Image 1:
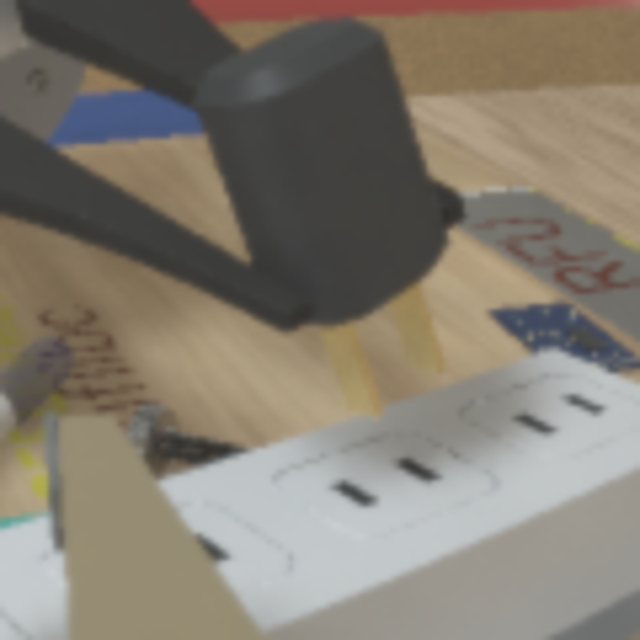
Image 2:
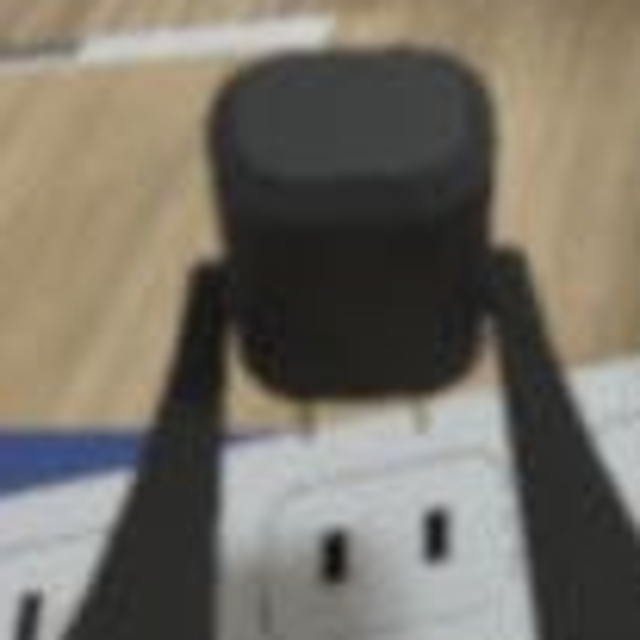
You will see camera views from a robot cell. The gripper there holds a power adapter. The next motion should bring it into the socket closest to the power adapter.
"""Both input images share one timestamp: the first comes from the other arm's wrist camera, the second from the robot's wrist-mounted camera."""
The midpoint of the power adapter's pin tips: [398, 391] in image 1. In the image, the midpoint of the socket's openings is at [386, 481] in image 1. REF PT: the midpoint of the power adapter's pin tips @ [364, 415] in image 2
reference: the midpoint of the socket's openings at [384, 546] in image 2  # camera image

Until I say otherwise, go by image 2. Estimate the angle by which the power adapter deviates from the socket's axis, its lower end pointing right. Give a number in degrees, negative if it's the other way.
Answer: -11
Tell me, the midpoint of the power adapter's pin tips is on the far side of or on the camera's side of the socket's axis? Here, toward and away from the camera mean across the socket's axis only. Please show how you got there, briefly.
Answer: Image 2: lower end at [364, 415], socket at [384, 546]
Image 1: lower end at [398, 391], socket at [386, 481]
Let g be the gap along the axis, d the offset away from image 2's camera, and s the offset to the right in image 2
s ≈ 4.6 mm
In image 2 it looks 14.0 mm out along the axis: 0.66 g + 0.75 d - 0.01 s = 14.0
In image 1 it looks 13.0 mm out along the axis: 0.88 g - 0.21 d - 0.42 s = 13.0
Solving: g = 17.7 mm, d = 3.1 mm
=> far side
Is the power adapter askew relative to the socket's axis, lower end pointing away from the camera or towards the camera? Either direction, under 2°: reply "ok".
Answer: away
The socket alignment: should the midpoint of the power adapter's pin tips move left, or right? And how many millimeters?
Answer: 4.6 mm left
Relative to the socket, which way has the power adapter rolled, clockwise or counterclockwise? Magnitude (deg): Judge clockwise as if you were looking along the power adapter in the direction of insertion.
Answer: 0°
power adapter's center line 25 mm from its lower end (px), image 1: [346, 233]
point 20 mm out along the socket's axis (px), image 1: [395, 360]
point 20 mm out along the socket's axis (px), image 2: [329, 438]
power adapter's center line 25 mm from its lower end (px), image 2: [358, 287]
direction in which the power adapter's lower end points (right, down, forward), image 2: [0.04, 0.58, 0.82]
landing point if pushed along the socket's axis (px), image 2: [410, 510]
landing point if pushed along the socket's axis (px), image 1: [390, 499]
